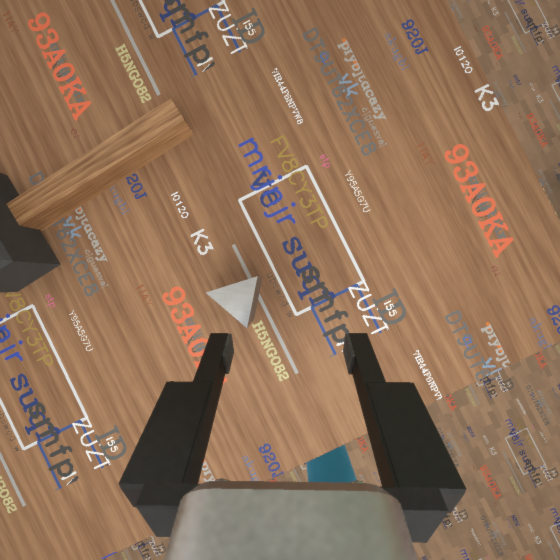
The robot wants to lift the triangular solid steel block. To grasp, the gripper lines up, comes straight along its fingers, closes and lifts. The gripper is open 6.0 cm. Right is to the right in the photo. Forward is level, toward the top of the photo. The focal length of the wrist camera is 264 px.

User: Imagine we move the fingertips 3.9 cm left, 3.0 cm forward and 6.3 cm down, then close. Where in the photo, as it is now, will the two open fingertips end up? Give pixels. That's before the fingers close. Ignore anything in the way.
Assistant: (200, 284) and (276, 284)

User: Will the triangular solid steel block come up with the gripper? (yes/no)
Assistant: yes
